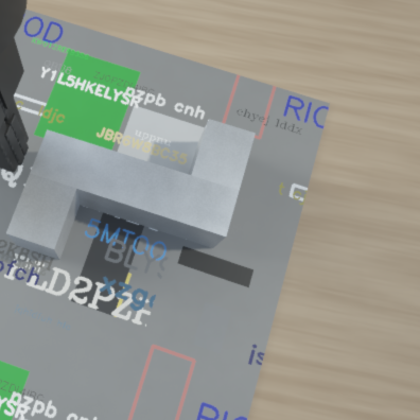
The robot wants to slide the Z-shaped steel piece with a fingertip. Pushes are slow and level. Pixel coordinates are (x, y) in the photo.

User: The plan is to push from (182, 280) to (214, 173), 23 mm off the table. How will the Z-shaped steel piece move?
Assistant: It slides, and turns counterclockwise by about 35° (seen from above).
